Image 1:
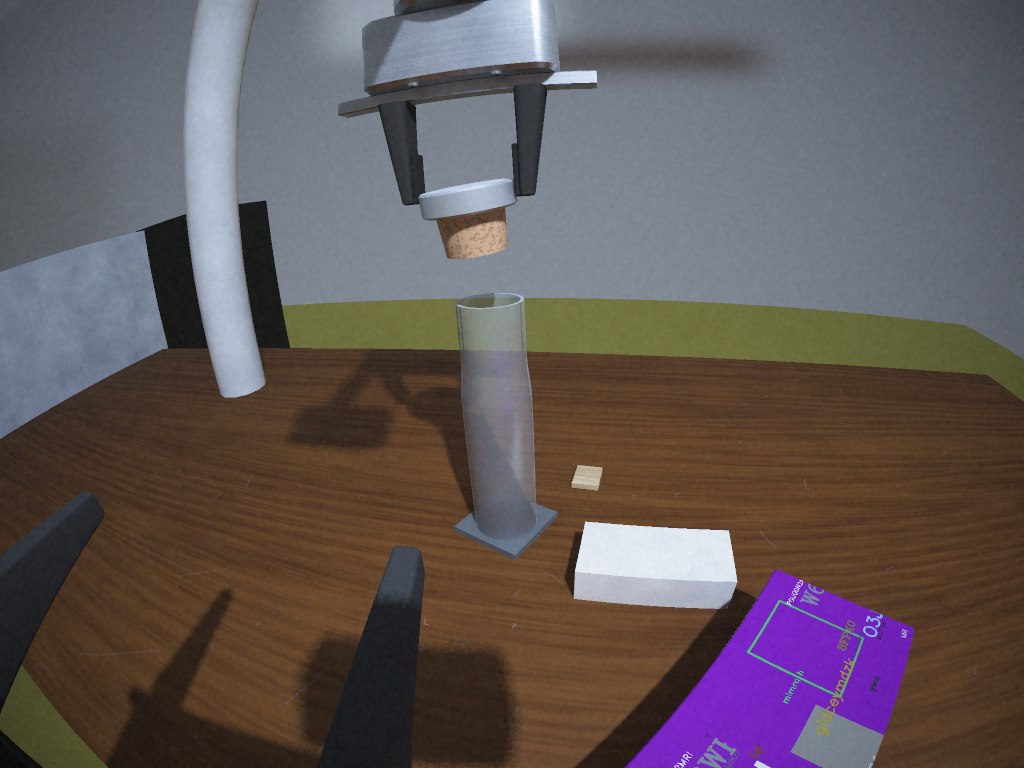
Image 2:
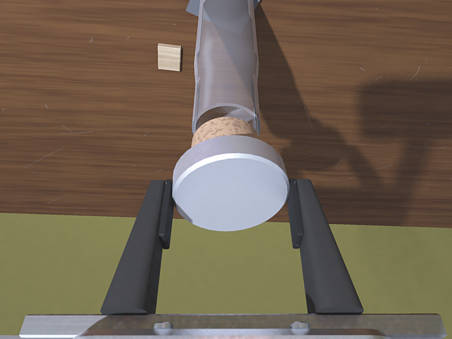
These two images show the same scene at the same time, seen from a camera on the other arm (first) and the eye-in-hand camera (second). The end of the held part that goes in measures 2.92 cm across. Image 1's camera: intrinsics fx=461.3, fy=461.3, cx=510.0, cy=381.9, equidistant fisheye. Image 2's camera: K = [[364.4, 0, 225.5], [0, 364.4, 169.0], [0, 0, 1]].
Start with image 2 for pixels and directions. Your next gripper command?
Tilt the held part's back end 5 degrees left and 6 degrees to the far side, pivoting on its leading end. Move the held part 18.3 mm to the far side. Then slide it straight in.
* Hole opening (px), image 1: (489, 300)
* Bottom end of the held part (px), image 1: (477, 250)
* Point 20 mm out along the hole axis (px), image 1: (486, 259)
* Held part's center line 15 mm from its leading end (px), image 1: (471, 217)
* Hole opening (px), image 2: (226, 129)
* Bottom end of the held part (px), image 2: (225, 143)
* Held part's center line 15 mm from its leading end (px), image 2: (228, 170)
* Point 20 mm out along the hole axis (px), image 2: (226, 160)
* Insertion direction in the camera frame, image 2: [0.00, -0.78, 0.63]
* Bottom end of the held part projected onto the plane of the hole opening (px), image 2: (225, 100)
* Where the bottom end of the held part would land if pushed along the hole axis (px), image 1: (481, 309)

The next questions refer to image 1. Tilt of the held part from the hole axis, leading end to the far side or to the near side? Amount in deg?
4 degrees to the far side

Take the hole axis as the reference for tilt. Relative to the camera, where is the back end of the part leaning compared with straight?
Toward the camera
